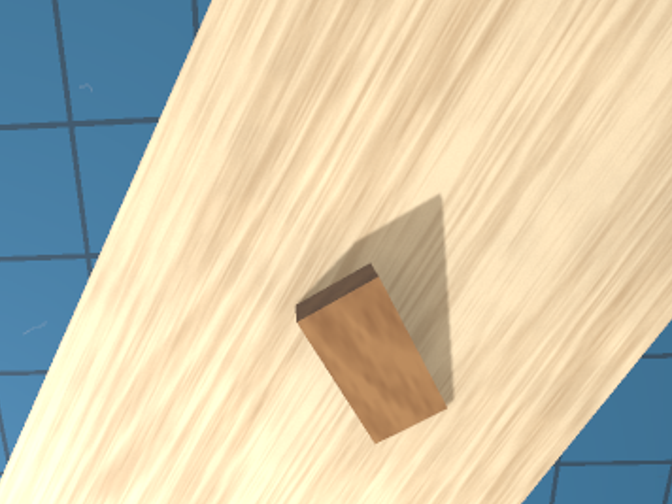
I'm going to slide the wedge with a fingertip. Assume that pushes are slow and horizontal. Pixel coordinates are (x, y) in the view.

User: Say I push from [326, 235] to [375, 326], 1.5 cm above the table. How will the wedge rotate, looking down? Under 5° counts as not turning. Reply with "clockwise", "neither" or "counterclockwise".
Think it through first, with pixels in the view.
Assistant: In the view, it goes mostly down.
The center of mass is at [364, 344]. Projected to the push's height, it's at [366, 350].
The push's line passes right of the center of mass.
Pushing down, right of the center of mass, turns it clockwise.
Answer: clockwise
